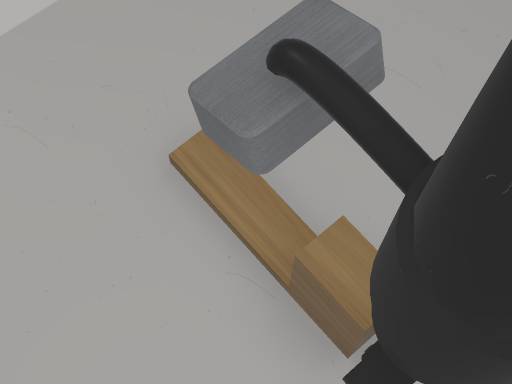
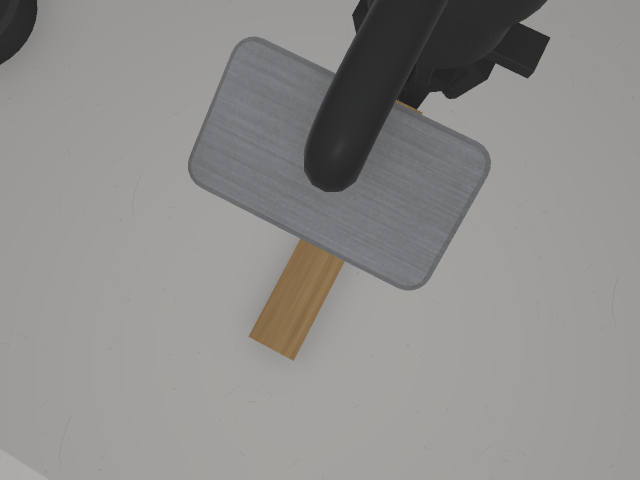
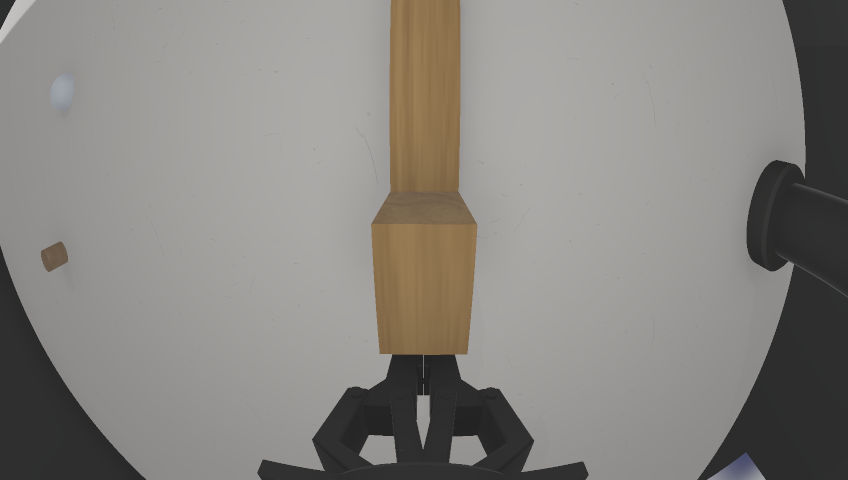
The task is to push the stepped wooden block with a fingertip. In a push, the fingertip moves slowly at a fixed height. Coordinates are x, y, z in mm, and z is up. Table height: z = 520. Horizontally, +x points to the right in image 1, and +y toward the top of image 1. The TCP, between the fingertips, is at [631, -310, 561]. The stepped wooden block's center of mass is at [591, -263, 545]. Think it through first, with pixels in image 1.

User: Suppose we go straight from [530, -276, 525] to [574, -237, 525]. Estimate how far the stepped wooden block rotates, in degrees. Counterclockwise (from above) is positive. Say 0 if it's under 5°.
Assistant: Center of mass: [317, 266]
Path: [198, 299] to [282, 230]
Looking along the push, its line passes 31 mm left of the center of mass.
Pushing on the left turns it clockwise.
Answer: -31
